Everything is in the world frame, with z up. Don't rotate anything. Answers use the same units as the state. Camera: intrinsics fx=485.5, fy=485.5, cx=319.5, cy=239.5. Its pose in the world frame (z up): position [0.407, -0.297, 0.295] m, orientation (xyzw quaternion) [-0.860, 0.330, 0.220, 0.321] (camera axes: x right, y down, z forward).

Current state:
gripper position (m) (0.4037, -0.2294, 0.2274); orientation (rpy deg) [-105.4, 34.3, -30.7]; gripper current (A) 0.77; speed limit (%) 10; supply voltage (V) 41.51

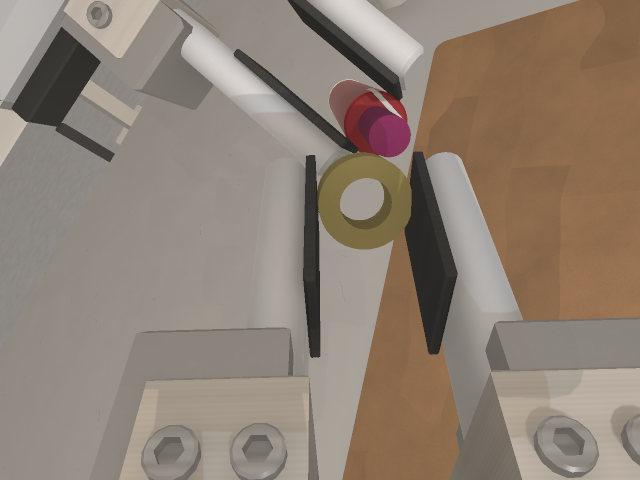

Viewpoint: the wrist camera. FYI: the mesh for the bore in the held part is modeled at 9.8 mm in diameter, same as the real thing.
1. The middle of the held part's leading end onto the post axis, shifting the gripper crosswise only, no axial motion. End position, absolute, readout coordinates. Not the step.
(0.4162, -0.2281, 0.2313)
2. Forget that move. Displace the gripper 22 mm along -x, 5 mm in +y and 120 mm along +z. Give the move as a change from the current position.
(-0.0220, 0.0050, 0.1200)
